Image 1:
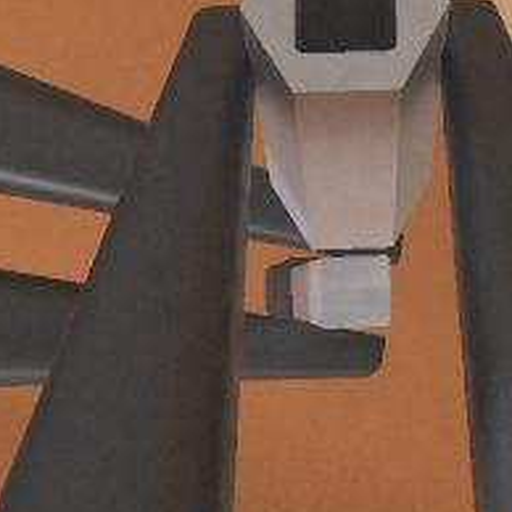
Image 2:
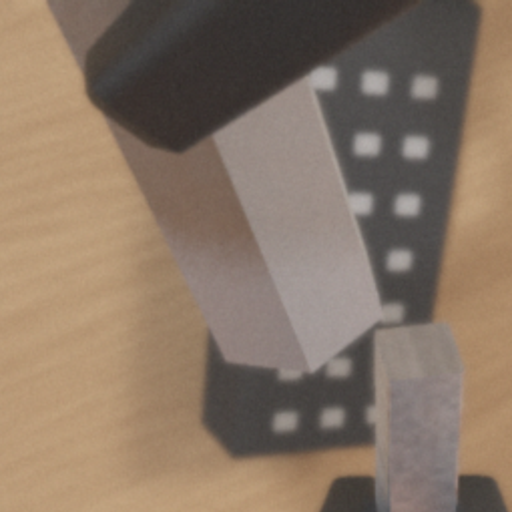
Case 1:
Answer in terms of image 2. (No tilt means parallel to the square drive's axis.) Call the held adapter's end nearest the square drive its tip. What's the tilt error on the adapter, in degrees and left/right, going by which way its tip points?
12.8° right
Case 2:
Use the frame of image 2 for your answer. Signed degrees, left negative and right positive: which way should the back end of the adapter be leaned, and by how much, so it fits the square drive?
+12.8°
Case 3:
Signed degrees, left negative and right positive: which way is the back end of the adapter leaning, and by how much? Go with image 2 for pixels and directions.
-12.8°
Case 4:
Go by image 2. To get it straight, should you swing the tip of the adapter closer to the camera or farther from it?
closer
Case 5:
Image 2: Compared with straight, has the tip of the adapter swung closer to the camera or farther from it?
farther
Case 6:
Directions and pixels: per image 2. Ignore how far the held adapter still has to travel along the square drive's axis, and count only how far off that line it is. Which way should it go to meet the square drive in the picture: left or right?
Right
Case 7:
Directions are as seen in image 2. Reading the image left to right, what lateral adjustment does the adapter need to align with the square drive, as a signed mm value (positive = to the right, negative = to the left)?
+9 mm
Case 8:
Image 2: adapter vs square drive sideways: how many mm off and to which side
9 mm, left
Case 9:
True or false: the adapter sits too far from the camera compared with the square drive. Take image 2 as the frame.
False
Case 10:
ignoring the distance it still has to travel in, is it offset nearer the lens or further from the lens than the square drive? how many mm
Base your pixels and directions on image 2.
nearer the lens, 2 mm
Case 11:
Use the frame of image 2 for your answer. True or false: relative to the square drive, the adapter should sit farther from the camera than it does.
True
